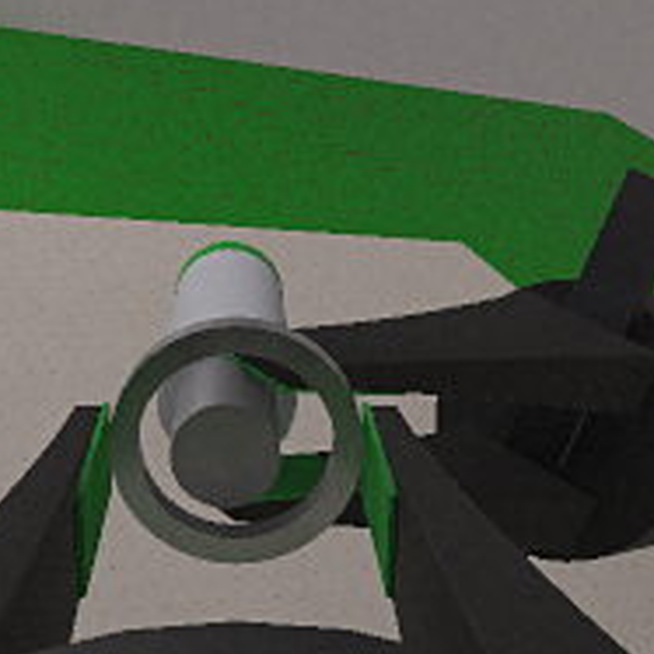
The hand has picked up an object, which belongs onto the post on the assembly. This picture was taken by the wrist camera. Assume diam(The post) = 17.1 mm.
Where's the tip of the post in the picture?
[225, 456]

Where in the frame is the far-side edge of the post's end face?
[224, 508]

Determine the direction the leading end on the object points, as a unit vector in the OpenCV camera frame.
[-0.01, -0.32, 0.95]

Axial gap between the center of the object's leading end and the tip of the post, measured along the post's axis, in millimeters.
4.7 mm

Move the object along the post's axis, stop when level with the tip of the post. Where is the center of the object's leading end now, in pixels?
[236, 425]

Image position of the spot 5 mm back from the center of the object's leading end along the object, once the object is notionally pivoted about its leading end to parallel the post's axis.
[236, 447]

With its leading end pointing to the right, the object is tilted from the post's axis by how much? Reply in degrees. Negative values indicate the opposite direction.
1

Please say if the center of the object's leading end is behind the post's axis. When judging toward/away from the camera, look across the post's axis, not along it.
no

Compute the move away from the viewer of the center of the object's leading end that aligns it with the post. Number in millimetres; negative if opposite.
5.1
